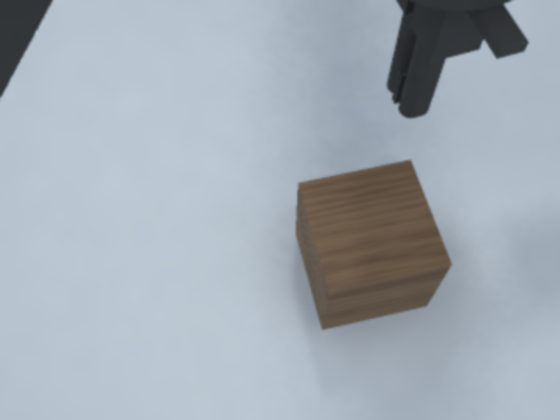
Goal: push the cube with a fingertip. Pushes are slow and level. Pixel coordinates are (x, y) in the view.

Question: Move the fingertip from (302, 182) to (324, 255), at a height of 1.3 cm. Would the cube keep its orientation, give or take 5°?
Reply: No.
